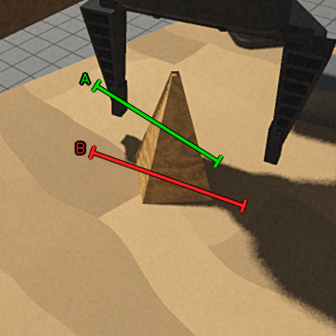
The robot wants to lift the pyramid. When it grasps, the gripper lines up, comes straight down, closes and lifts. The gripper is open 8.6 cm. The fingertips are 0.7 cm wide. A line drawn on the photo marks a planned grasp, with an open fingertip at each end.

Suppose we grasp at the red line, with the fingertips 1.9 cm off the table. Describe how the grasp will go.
It slips out as the fingers close.
